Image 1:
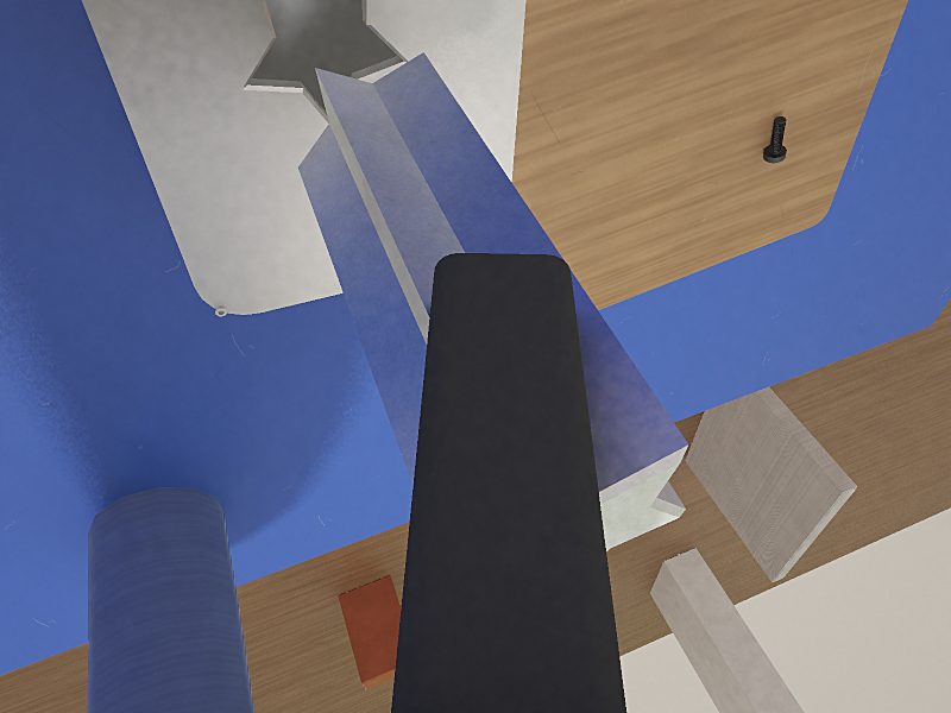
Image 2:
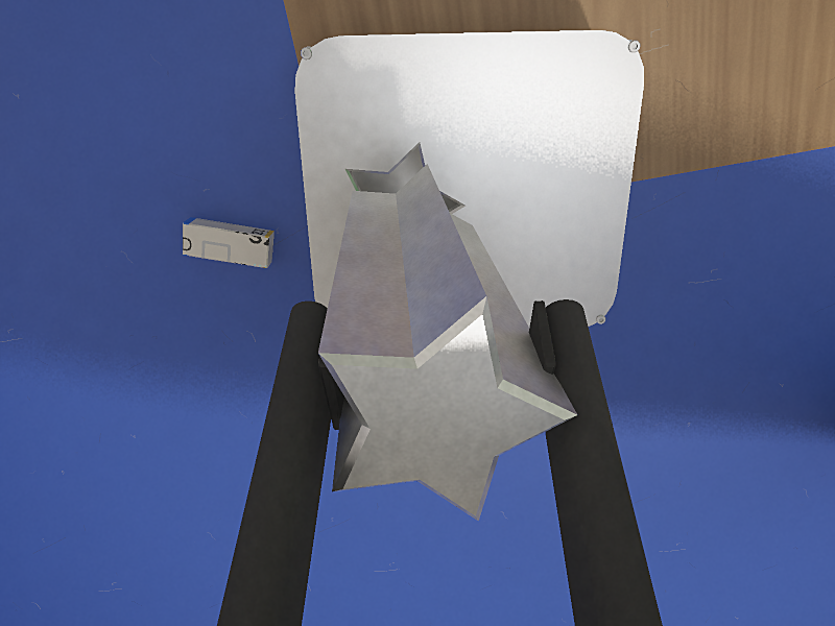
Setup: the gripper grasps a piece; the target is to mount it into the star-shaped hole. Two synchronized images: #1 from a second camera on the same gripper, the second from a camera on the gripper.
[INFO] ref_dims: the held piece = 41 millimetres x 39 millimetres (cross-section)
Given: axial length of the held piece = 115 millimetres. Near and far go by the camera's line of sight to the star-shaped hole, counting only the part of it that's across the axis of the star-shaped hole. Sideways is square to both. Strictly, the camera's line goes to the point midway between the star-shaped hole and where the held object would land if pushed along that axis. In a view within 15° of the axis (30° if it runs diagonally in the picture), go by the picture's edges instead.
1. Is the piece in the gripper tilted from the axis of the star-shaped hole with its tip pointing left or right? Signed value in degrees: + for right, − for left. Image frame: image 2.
-3
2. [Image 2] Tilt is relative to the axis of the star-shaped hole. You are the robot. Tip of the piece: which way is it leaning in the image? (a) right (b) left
b
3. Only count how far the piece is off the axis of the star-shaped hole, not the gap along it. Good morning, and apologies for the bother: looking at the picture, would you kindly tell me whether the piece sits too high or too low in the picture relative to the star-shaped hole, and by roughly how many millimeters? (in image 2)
Too high, by 3 mm
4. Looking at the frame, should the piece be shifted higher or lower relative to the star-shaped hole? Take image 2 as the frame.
Lower
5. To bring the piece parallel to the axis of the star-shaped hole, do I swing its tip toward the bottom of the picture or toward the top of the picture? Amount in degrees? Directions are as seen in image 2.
1 degree down
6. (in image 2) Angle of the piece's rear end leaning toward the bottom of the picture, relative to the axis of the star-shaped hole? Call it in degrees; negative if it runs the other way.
1
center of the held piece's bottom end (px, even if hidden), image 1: [374, 126]
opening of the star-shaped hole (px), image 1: [325, 47]
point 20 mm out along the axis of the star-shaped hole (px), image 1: [342, 79]
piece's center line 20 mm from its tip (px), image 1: [398, 172]
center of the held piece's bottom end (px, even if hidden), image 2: [407, 226]
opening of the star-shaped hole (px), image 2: [400, 207]
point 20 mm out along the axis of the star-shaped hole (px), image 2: [399, 219]
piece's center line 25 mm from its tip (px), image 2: [411, 248]
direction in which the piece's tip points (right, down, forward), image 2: [-0.05, -0.41, 0.91]
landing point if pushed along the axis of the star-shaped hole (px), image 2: [408, 200]
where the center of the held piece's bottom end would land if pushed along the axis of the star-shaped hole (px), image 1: [335, 57]
